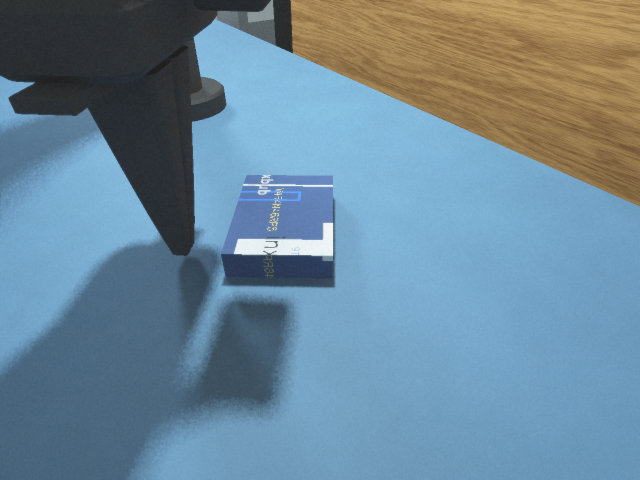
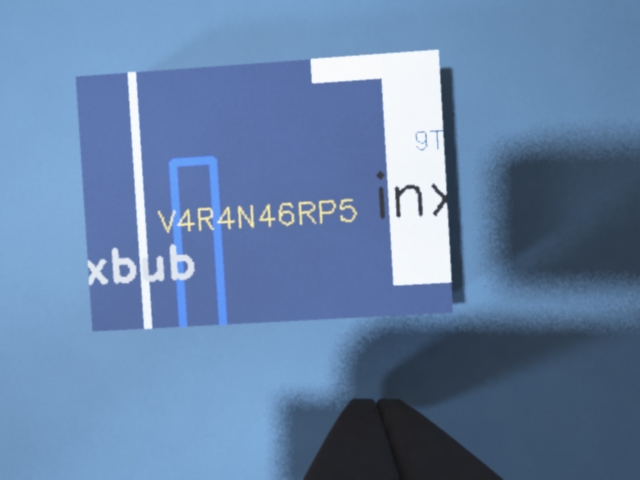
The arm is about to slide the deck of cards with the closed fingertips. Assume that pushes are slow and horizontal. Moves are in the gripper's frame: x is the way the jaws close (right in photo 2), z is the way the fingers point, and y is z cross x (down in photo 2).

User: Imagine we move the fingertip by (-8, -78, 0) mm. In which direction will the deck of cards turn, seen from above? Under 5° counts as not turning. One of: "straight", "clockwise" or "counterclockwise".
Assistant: counterclockwise
